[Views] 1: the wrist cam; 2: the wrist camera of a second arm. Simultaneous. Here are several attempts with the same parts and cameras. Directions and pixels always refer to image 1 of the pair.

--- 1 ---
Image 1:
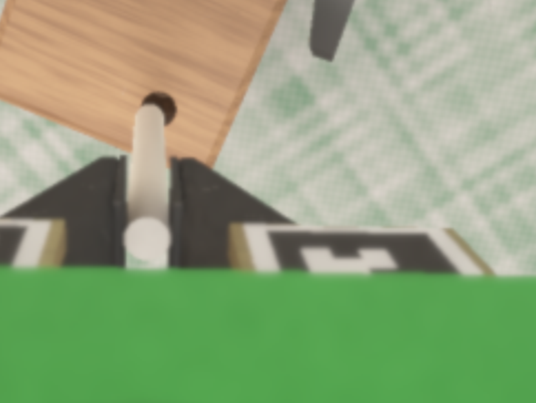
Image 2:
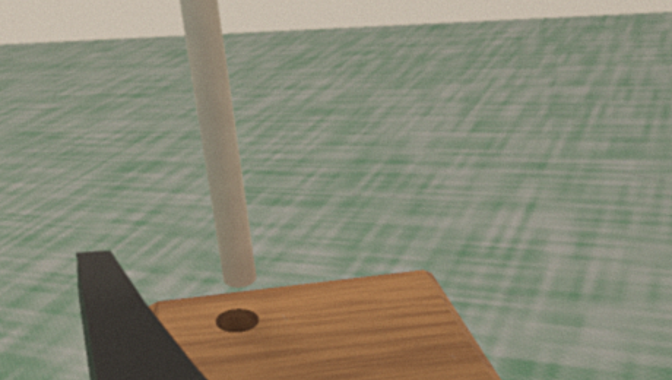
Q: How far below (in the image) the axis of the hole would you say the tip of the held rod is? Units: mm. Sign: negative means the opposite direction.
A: 0.1

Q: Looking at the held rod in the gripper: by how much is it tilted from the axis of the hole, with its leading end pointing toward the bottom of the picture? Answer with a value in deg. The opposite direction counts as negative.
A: 2

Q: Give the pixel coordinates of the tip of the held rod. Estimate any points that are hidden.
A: (149,118)

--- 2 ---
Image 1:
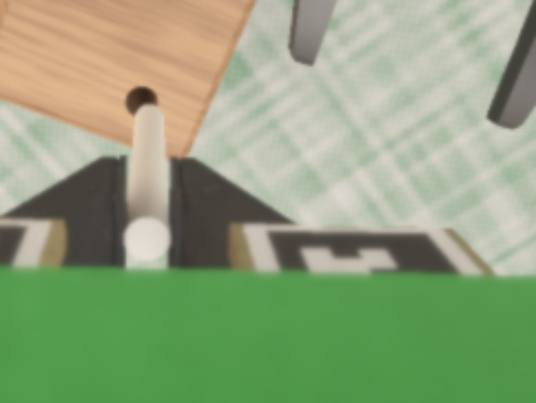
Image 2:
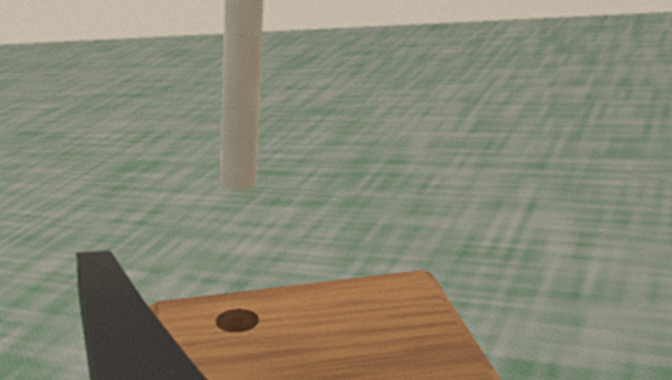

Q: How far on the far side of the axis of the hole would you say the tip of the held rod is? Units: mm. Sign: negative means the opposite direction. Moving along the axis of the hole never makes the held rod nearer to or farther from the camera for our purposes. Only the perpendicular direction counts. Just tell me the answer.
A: -4.2

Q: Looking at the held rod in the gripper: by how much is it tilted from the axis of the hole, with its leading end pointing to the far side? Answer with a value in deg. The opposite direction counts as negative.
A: 7

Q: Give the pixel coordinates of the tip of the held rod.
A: (149,118)

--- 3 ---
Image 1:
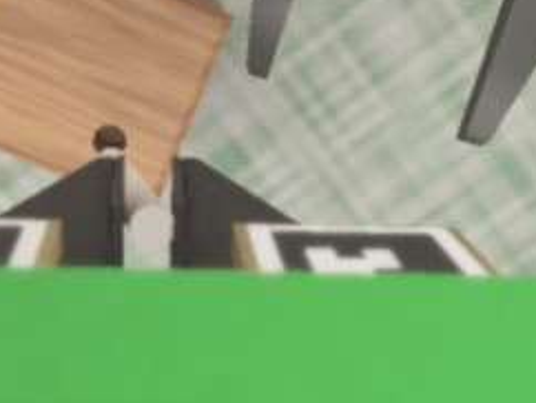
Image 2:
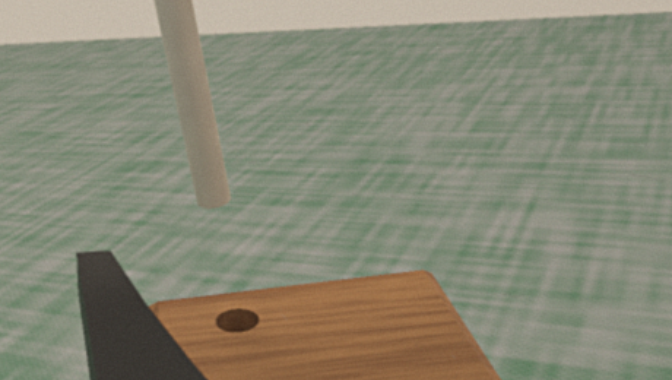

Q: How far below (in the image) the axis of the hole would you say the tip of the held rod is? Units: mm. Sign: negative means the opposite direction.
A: 1.2

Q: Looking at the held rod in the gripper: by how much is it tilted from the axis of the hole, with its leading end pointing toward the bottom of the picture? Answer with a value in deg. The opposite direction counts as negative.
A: 2

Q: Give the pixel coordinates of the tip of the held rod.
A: (111,161)

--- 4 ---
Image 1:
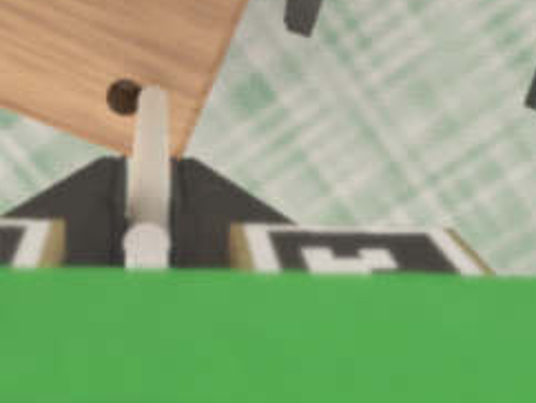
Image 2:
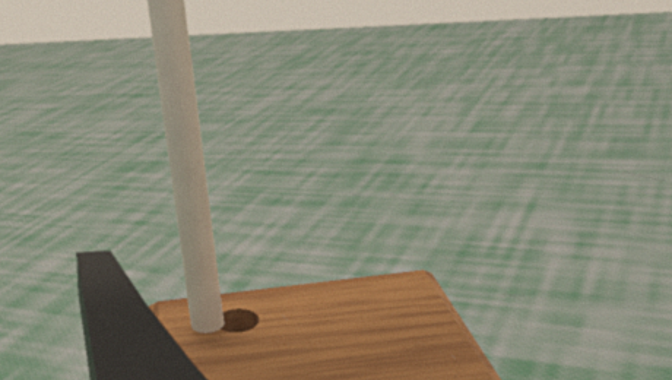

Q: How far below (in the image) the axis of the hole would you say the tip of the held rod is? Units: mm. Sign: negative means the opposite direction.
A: 0.3

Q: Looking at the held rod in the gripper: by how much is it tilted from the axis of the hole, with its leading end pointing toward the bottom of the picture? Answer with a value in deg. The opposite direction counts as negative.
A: -3

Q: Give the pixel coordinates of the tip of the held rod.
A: (153,100)

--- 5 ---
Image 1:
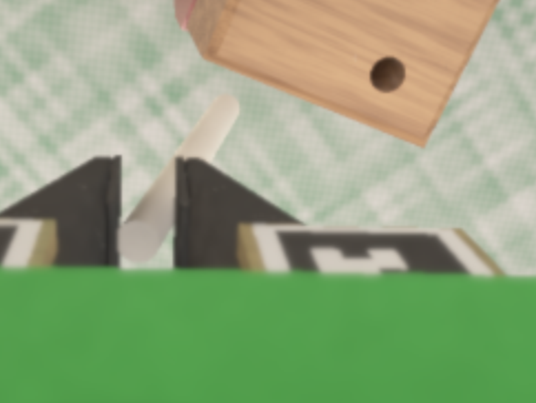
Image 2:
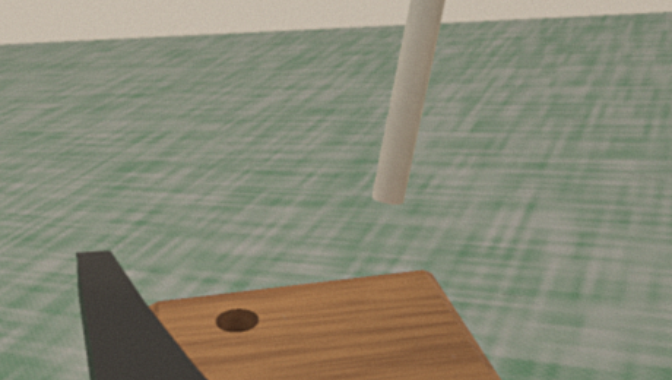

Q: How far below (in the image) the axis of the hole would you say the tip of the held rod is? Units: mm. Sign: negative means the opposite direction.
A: 3.6

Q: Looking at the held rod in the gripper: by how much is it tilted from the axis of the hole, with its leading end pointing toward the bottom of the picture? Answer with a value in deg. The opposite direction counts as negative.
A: 0

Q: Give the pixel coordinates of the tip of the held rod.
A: (225,108)
